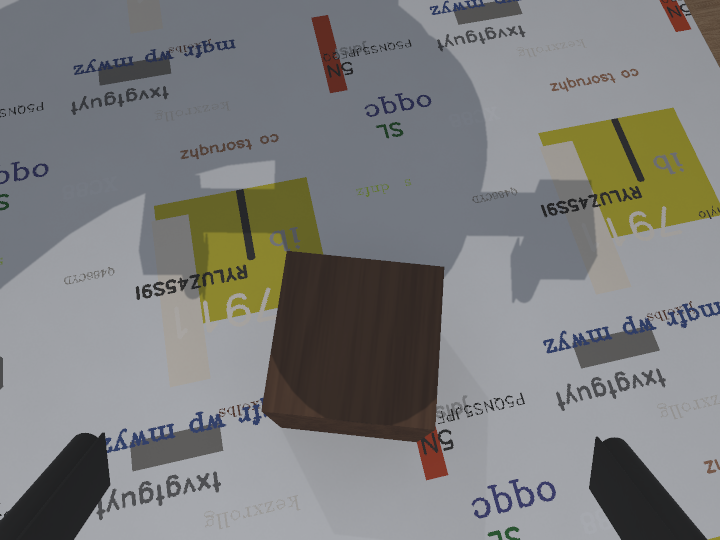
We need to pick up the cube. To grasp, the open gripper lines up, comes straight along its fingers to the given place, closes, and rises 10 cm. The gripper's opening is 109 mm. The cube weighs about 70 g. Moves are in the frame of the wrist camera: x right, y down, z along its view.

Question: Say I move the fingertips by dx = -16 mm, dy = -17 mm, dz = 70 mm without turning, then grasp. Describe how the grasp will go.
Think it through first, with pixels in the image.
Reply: Open fingertips: (148, 344) and (463, 347)
Their height above the table: 18 mm
Way in: clear.
The fingers overlap it by 43 mm from their tips.
Width at the pads: 48 mm
Once gripped, the pads press on it head-on.
Weight: about 70 g
Center of mass: (356, 353)
The pads can hold that.
Answer: It's held firmly, and lifts cleanly.

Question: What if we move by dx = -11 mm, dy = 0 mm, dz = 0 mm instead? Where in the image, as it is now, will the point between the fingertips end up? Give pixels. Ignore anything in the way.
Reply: (303, 460)

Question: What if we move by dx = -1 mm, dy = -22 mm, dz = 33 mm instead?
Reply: (348, 344)

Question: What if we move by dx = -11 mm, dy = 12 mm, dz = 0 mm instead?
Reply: (304, 512)

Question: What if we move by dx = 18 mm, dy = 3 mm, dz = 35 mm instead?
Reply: (415, 430)
